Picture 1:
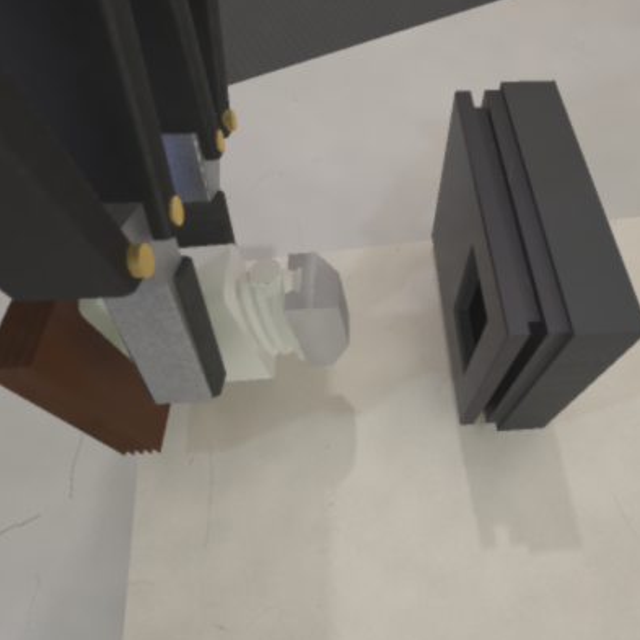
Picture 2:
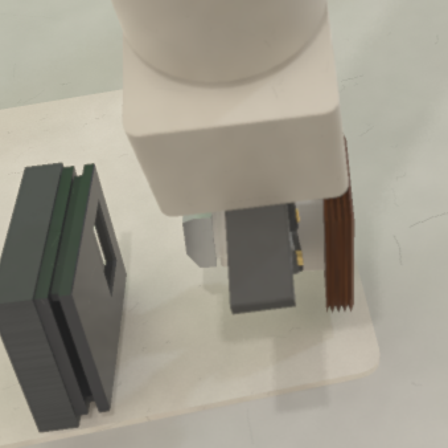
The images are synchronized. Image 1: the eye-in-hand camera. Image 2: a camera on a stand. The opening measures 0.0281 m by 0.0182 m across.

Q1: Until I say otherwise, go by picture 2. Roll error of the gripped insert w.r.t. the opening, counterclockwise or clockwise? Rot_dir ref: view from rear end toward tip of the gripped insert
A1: counterclockwise

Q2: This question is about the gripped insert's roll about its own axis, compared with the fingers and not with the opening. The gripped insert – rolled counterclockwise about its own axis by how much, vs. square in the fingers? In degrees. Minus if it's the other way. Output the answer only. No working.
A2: -19

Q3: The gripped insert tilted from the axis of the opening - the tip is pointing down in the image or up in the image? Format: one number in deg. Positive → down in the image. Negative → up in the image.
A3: -5

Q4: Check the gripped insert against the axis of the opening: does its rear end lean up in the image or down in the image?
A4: down

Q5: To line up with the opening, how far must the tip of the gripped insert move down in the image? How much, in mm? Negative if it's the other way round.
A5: +3.1

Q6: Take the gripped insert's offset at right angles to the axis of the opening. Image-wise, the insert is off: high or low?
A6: High

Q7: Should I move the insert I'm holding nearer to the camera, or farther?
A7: I should move it farther.

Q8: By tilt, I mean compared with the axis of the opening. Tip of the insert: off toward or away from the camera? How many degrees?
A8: Toward, 2°

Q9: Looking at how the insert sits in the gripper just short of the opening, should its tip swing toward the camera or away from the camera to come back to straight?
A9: Its tip should swing 2° away from the camera.
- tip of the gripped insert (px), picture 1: [344, 310]
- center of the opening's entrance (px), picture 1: [467, 314]
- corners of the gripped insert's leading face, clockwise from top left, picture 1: [339, 272], [348, 312], [349, 345], [338, 308]
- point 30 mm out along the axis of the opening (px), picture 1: [343, 320]
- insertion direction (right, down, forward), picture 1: [1.00, -0.05, 0.06]
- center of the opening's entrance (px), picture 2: [105, 248]
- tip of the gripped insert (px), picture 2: [185, 229]
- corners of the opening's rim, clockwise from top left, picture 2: [99, 202], [116, 260], [111, 294], [93, 235]
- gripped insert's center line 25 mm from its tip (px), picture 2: [255, 226]
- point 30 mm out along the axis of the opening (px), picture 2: [188, 237]
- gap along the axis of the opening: 29.6 mm
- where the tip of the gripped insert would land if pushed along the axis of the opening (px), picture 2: [102, 240]
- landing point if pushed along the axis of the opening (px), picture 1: [470, 303]

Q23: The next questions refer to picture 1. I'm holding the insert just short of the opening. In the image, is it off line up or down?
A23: up

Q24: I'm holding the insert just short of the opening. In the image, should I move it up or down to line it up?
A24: down
